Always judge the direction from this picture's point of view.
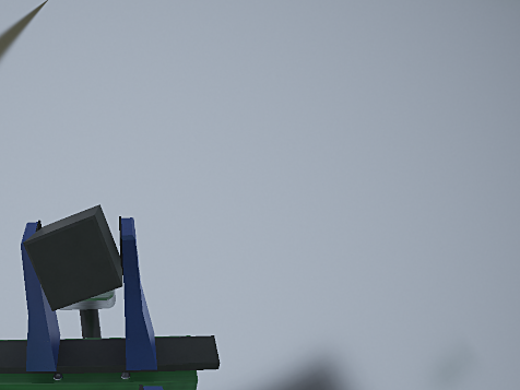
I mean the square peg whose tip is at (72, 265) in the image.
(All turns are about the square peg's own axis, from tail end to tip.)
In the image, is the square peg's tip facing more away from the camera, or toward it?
toward

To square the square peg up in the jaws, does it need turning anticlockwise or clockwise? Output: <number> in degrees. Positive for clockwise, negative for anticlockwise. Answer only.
18
